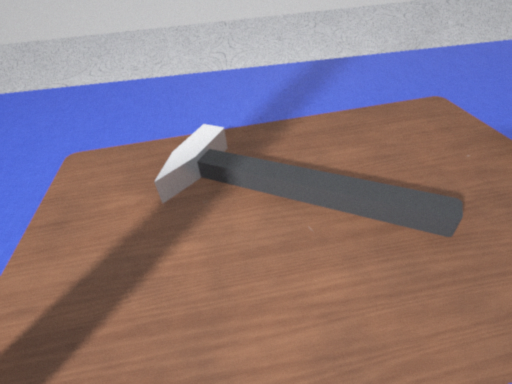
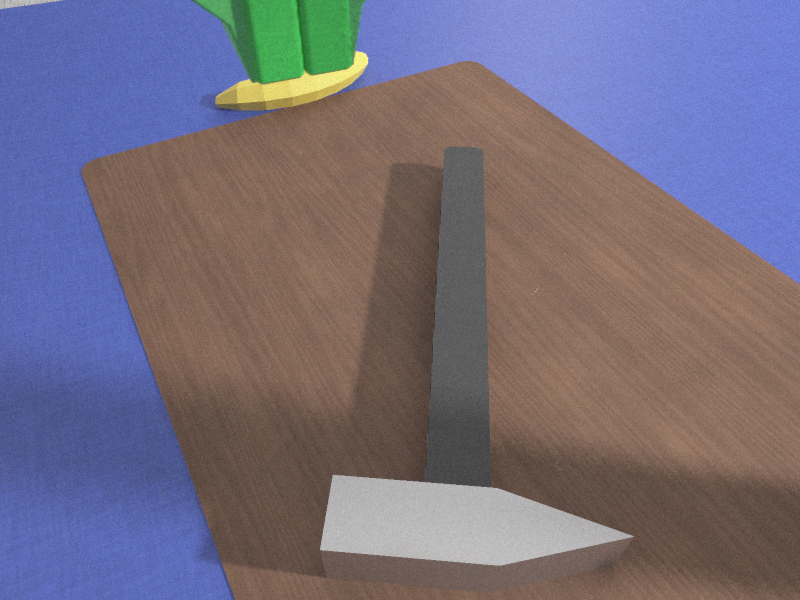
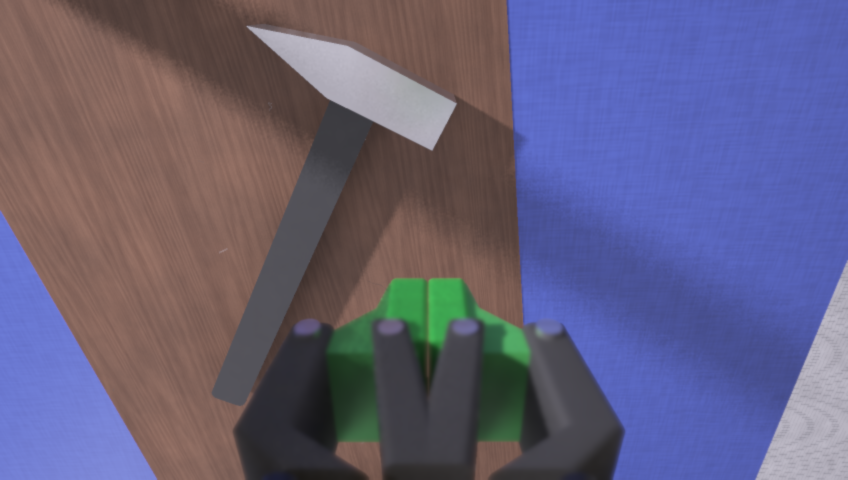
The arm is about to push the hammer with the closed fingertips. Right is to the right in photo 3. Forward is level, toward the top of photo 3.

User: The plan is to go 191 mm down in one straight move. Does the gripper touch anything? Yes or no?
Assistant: Yes
